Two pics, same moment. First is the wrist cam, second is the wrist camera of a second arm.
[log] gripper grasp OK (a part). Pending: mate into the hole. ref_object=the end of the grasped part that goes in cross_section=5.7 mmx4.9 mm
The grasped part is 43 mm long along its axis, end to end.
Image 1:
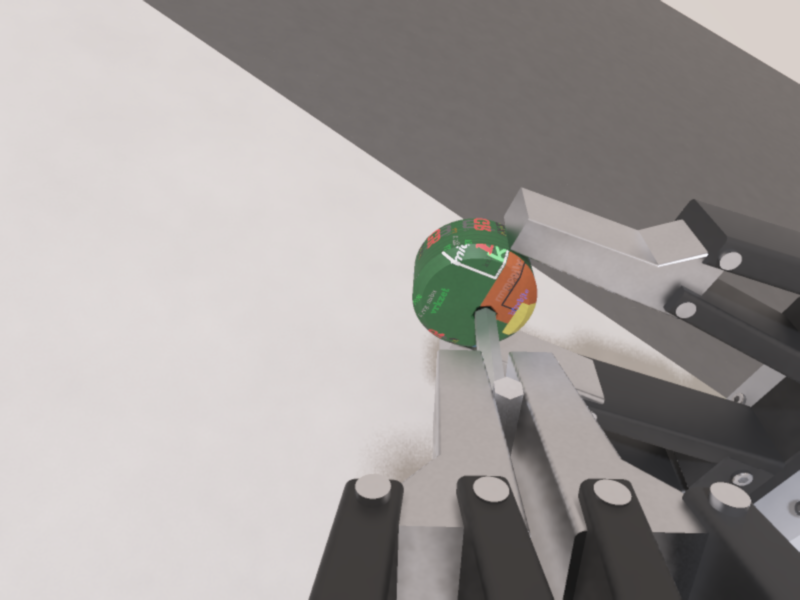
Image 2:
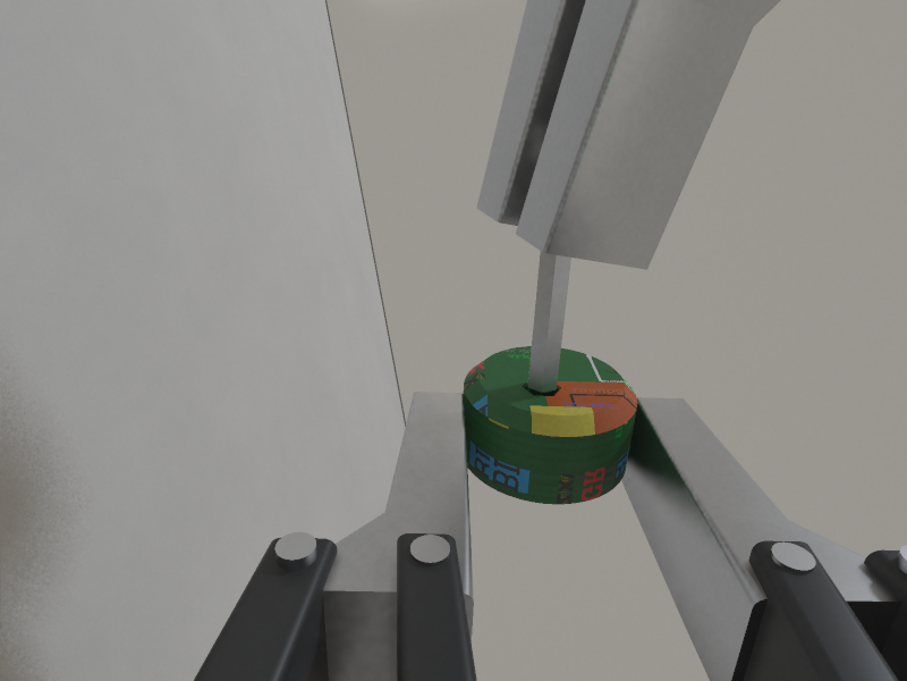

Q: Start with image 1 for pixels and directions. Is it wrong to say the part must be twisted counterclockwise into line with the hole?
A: Yes
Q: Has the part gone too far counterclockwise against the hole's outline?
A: Yes
